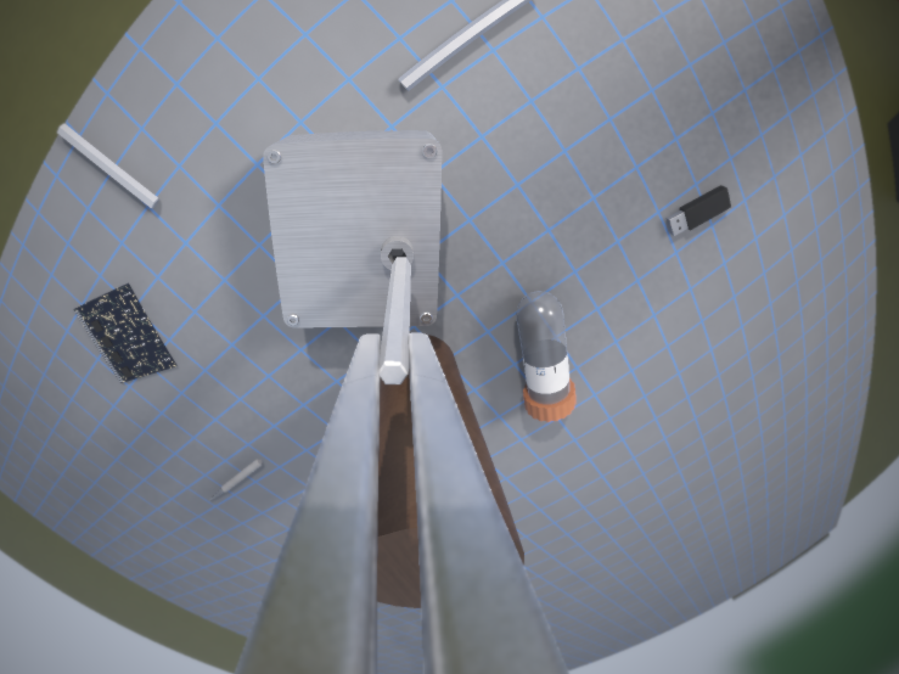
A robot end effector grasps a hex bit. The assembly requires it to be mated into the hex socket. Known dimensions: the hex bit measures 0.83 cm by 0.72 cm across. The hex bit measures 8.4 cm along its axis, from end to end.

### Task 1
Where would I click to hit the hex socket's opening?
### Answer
[397, 256]
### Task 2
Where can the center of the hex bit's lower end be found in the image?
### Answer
[401, 264]
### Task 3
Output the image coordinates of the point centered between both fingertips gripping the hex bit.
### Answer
[394, 341]
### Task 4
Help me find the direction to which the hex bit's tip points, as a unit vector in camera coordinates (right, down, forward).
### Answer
[0.04, -0.49, 0.87]
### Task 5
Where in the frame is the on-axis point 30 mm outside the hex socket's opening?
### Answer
[397, 284]
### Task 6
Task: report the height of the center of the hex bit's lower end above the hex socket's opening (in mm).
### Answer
12 mm
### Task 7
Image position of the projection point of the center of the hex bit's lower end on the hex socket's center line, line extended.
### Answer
[397, 266]
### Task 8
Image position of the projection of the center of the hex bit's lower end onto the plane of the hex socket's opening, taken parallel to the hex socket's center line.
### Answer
[401, 254]
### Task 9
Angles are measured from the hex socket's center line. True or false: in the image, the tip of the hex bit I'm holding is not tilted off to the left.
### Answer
True
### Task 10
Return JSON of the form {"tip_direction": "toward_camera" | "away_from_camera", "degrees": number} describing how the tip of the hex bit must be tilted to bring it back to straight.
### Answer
{"tip_direction": "toward_camera", "degrees": 3}
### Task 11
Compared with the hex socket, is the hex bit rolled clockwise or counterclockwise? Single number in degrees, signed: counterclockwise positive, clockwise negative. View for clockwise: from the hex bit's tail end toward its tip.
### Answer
0
